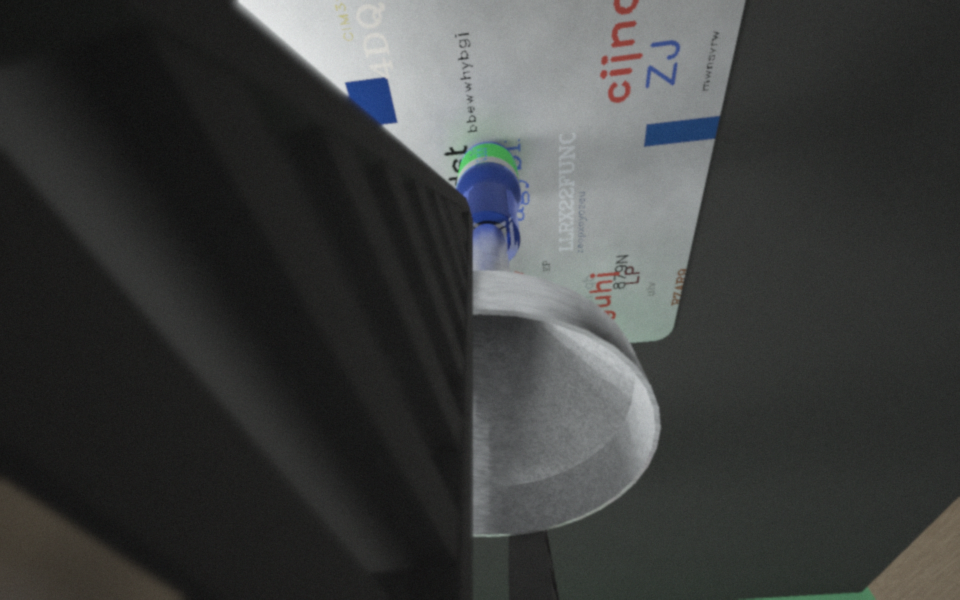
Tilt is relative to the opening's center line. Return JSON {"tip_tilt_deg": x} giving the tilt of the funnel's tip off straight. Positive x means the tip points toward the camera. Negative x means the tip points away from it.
{"tip_tilt_deg": -3}
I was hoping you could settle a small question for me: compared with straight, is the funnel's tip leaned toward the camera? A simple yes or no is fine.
No
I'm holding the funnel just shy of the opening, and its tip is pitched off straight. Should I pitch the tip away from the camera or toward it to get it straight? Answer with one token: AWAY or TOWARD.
TOWARD
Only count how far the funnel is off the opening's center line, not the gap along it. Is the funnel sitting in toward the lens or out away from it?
in
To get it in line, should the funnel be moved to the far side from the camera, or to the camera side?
To the far side from the camera, 1.9 mm.
